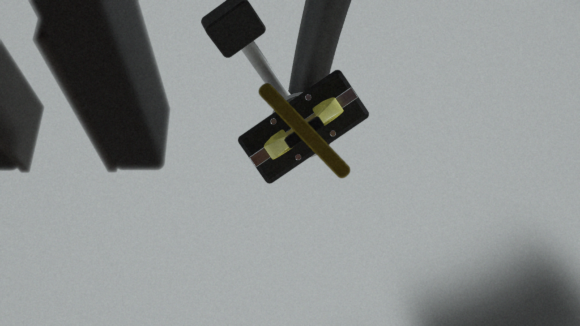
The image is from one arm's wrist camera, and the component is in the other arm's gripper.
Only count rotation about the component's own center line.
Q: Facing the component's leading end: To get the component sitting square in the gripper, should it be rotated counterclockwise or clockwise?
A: clockwise
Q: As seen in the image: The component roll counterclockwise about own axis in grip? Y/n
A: yes
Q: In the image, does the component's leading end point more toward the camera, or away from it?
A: toward
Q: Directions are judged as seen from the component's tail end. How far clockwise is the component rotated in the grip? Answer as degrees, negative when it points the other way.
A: 9
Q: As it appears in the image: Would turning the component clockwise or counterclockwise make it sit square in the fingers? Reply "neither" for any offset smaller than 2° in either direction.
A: clockwise
